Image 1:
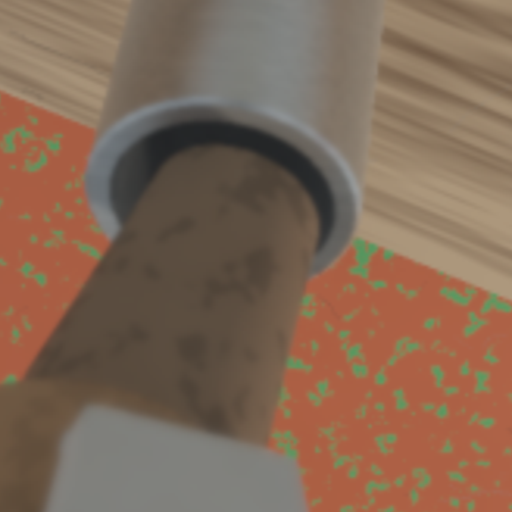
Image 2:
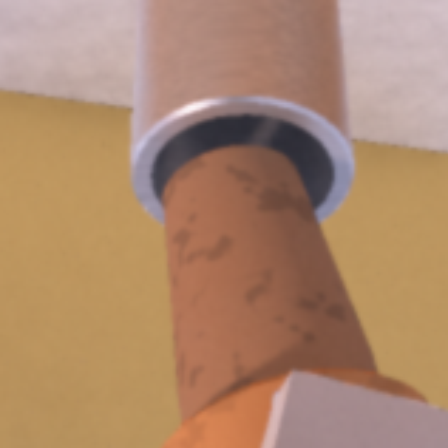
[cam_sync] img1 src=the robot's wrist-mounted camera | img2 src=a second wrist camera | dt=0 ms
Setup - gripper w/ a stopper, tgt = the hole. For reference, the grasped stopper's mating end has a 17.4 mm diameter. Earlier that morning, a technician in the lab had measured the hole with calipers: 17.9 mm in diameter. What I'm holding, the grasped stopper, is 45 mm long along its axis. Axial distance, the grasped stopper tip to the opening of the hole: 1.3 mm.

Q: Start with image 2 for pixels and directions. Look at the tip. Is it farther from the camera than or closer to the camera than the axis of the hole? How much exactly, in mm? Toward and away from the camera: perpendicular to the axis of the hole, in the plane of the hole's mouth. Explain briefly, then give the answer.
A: Image 2: tip at (231, 192), hole at (243, 177)
Image 1: tip at (234, 212), hole at (221, 204)
Let g be the gap along the axis, d the offset away from image 2's camera, and s the offset to the right in image 2
s ≈ -1.1 mm
In image 2 it looks 1.3 mm out along the axis: 0.74 g + 0.67 d = 1.3
In image 1 it looks 0.5 mm out along the axis: 0.72 g - 0.69 d + 0.04 s = 0.5
Solving: g = 1.3 mm, d = 0.5 mm
Final answer: farther, 0.5 mm
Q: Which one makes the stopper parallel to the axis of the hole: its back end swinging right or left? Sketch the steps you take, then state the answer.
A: Tip at (231, 192)
20 mm back along its center line: (272, 361)
If it were straight, that would be at (234, 361)
The difference has a component of 37.6 px right
At about 11.37 px/mm, that's 37.6 / 11.37 = 3.3 mm
Its back end leans asin(3.3 / 20) = 9° that way, so its tip points left
Final answer: left
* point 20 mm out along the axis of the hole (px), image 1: (183, 406)
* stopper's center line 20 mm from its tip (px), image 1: (151, 402)
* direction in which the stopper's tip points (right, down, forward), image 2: [-0.27, -0.74, 0.62]
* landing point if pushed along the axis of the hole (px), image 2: (231, 182)
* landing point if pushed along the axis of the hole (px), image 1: (236, 200)
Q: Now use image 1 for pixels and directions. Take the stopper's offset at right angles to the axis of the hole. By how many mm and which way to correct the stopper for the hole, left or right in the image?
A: 1.1 mm left
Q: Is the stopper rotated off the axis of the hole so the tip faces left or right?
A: right
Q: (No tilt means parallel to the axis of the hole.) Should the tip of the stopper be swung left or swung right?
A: It should be swung left.
